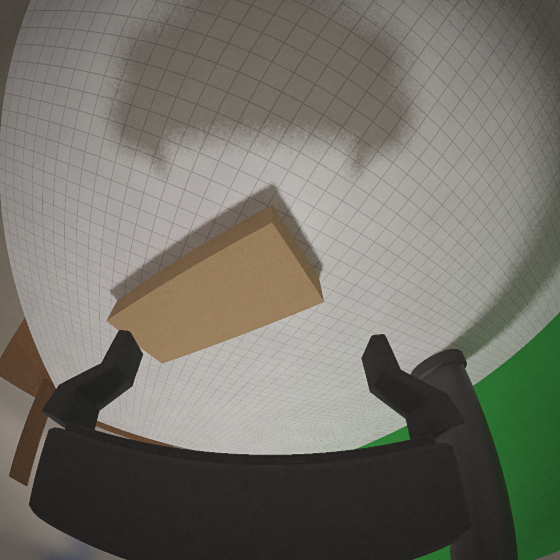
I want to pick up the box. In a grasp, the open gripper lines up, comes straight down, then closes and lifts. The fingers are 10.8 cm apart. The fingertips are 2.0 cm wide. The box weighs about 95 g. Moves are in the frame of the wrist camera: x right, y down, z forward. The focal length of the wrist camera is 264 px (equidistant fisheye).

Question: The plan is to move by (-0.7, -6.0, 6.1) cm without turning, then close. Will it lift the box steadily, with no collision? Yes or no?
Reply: No

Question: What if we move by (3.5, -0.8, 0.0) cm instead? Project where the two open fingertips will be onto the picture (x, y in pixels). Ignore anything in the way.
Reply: (204, 331) and (430, 327)

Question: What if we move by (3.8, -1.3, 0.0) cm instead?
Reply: (210, 319) and (436, 316)

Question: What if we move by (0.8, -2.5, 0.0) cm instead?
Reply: (149, 292) and (384, 294)

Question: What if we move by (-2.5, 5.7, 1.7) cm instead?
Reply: (129, 421) and (306, 434)

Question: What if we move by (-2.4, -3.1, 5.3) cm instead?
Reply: (145, 280) and (304, 281)

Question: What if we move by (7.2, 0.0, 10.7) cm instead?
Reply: (284, 316) and (402, 314)

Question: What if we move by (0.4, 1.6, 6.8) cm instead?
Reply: (191, 344) and (341, 345)
